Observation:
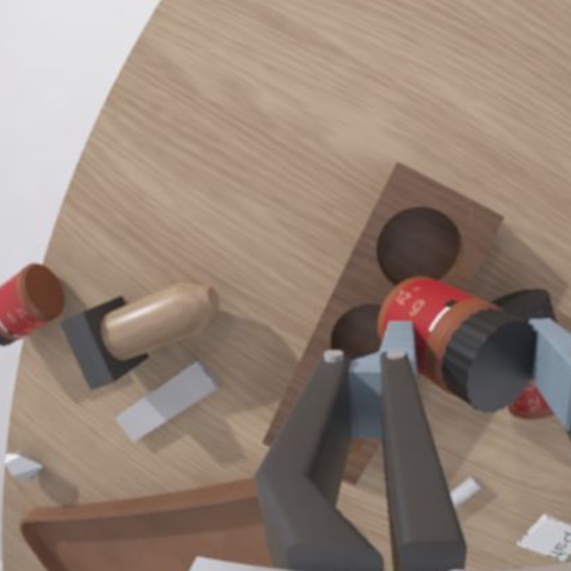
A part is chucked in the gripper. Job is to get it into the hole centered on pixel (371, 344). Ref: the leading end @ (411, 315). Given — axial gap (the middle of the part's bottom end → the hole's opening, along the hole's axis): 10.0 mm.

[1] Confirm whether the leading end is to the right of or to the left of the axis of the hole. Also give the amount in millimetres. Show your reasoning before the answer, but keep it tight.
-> Leading end at (411, 315), hole at (371, 344)
Gap along the axis ≈ 10.0 mm
Pushed straight in, it lands at (411, 309)
Its miss has a component of 37.3 px to the right
Scale that way ≈ 2.47 px/mm
Offset = 37.3 / 2.47 = 15.1 mm
Answer: Right, 15.1 mm
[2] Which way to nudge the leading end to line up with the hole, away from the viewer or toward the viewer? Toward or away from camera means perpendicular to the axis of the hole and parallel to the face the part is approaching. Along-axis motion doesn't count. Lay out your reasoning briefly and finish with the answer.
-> Leading end at (411, 315), hole at (371, 344)
Gap along the axis ≈ 10.0 mm
Pushed straight in, it lands at (411, 309)
Its miss has a component of 37.7 px toward the viewer
Scale that way ≈ 2.35 px/mm
Offset = 37.7 / 2.35 = 16.0 mm
Answer: Away
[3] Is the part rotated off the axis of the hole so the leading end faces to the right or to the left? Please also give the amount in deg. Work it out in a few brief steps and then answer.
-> Leading end at (411, 315)
50 mm back along its center line: (504, 367)
If it were straight, that would be at (416, 364)
The difference has a component of 92.2 px to the right
At about 3.43 px/mm, that's 92.2 / 3.43 = 26.9 mm
Its back end leans asin(26.9 / 50) = 33° that way, so its leading end points to the left
Answer: Left, 33°
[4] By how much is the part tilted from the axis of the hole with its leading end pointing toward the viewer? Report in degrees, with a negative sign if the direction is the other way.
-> +4
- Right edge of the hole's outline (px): (413, 347)
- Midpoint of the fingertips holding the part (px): (471, 347)
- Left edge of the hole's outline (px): (330, 341)
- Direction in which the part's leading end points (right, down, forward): [-0.53, -0.20, 0.82]
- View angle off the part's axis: 40°
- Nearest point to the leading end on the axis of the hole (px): (370, 352)
